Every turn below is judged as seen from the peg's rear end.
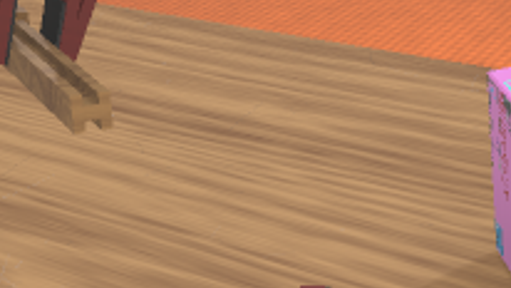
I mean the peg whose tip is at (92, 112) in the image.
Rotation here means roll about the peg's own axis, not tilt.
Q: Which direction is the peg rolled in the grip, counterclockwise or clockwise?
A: clockwise
